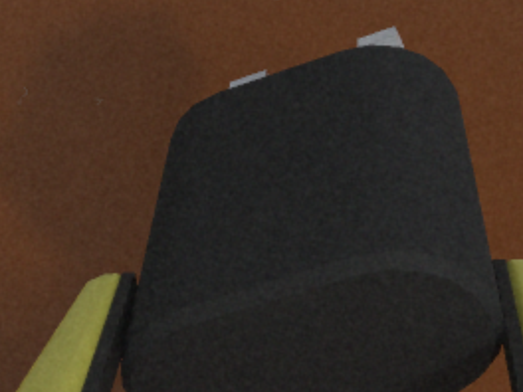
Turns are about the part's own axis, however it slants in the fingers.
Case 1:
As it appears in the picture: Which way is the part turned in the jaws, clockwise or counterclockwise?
Counterclockwise
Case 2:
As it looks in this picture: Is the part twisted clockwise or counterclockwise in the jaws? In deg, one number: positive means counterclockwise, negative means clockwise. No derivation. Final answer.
18.9
